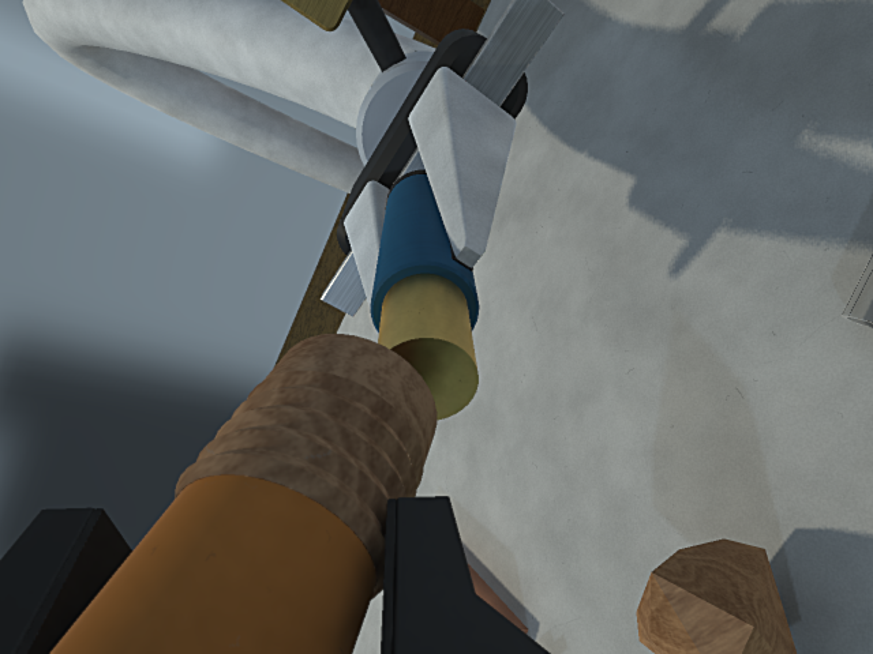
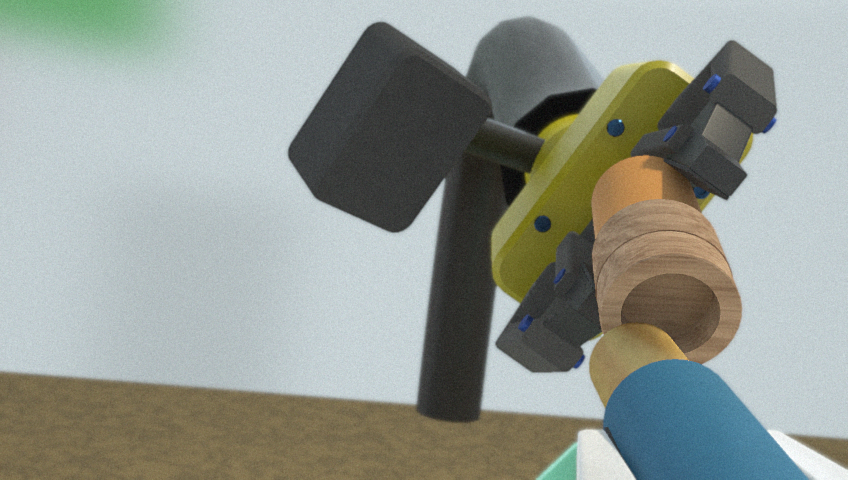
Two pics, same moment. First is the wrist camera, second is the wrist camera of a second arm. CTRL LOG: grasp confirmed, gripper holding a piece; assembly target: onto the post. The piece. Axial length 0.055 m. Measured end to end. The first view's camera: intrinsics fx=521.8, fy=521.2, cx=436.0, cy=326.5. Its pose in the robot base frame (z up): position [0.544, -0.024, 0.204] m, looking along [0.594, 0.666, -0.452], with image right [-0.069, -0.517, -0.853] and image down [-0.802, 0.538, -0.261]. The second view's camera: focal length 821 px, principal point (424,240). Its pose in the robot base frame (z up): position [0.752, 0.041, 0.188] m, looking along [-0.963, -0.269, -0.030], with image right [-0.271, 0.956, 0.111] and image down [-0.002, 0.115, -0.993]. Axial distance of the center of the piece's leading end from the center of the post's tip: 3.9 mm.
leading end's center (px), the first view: (355,404)
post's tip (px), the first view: (426,381)
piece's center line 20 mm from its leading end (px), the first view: (300,503)
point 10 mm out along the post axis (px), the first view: (426,423)
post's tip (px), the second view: (633,364)
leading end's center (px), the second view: (670,315)
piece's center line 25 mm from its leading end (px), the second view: (655,256)
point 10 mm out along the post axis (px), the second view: (621,345)
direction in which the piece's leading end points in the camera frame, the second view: [-0.13, 0.45, -0.89]
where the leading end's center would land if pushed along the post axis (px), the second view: (676,322)
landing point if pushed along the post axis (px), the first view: (357,389)
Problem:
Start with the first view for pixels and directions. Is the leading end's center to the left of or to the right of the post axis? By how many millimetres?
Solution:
11.2 mm left
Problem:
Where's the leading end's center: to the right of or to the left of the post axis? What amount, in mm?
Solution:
11.2 mm left
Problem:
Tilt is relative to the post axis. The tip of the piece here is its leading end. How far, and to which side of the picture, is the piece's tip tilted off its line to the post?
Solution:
14° to the right
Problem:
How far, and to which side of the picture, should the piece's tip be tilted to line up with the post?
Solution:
14° to the left
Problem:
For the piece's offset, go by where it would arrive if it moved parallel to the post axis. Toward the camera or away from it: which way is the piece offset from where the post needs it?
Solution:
Away
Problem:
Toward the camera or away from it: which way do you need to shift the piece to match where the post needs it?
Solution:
Toward
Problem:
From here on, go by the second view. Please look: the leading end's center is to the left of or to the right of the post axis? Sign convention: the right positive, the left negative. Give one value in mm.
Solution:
+7.5
